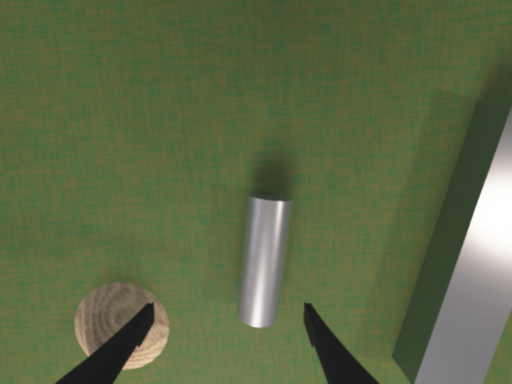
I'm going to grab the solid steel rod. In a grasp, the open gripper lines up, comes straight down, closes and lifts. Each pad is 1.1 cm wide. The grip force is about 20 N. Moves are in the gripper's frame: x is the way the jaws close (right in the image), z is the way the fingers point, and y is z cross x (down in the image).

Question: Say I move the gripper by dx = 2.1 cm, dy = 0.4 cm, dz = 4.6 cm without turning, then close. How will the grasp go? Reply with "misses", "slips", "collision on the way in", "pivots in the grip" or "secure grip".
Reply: secure grip

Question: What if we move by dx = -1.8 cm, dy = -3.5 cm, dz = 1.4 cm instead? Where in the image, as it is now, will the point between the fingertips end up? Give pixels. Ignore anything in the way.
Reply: [197, 236]
